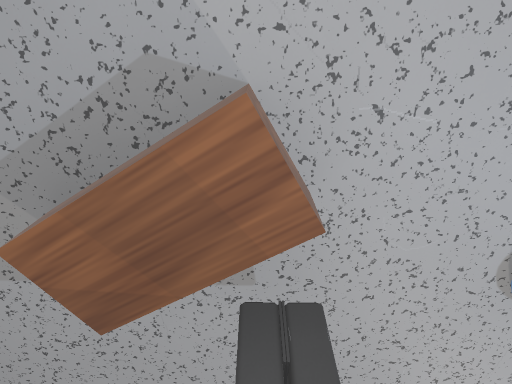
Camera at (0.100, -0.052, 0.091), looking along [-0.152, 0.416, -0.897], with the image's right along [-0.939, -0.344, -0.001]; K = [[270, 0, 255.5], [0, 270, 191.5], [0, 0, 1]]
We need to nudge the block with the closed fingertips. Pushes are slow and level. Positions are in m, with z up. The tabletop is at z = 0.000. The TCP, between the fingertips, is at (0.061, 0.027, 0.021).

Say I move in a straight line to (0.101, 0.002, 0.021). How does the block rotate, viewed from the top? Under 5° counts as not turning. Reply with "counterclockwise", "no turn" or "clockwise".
counterclockwise
